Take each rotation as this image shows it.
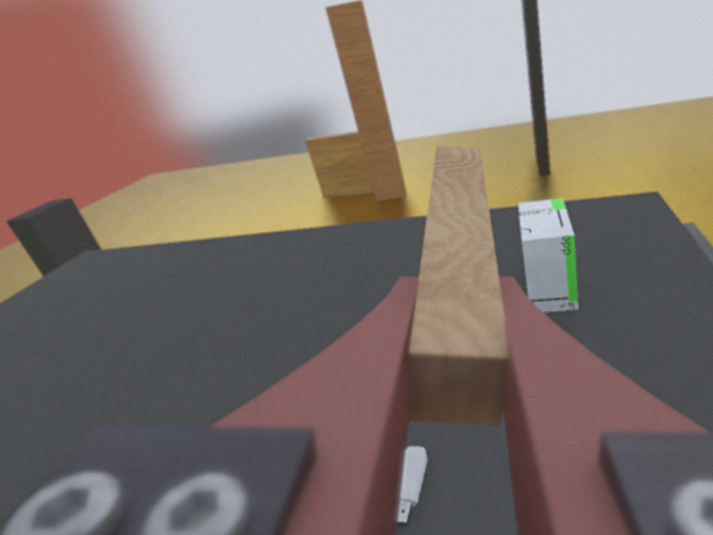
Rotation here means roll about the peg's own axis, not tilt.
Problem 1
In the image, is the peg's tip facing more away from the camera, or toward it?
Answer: away
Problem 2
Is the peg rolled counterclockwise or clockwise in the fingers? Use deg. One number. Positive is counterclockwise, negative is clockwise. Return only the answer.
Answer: -3
